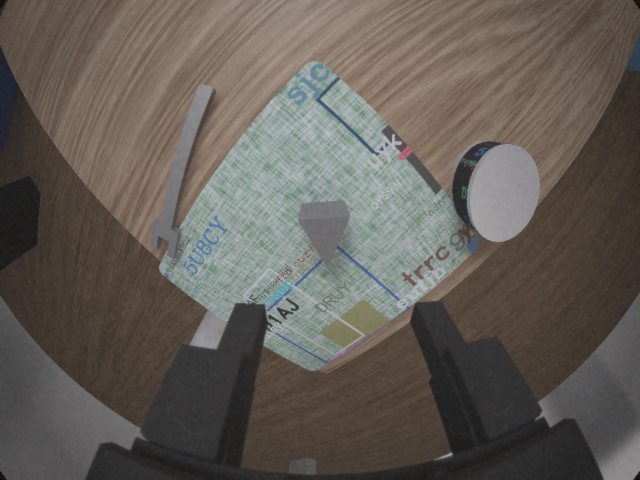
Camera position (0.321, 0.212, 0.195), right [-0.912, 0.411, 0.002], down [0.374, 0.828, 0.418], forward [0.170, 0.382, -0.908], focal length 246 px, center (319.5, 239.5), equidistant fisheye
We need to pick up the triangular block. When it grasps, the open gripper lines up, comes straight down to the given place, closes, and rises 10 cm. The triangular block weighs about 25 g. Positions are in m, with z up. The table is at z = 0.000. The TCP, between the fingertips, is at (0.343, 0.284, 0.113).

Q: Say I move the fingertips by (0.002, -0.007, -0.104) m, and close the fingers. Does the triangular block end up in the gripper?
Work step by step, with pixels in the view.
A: Open fingertips: (283, 221) and (366, 221)
Their height above the table: 0.009 m
Way in: clear.
The fingers overlap it by 0.031 m from their tips.
Width at the pads: 0.030 m
Once gripped, the pads press on it about 25° from head-on.
Weight: about 25 g
Center of mass: (324, 225), 0.001 m horizontally from the middle of where it's gripped
The pads can hold that.
Answer: Yes

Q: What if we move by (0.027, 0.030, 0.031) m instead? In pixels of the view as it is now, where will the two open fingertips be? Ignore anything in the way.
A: (243, 409) and (384, 411)

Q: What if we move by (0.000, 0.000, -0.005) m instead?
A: (268, 306) and (408, 305)

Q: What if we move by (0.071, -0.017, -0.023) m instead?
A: (169, 298) and (269, 305)

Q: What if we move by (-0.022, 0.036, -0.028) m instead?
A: (338, 312) and (441, 306)
